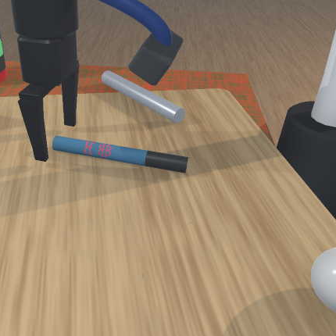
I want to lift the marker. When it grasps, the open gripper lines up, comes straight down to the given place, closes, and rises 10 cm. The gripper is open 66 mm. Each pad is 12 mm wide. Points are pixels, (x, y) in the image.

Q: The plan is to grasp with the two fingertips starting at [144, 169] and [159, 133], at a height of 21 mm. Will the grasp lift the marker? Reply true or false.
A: false
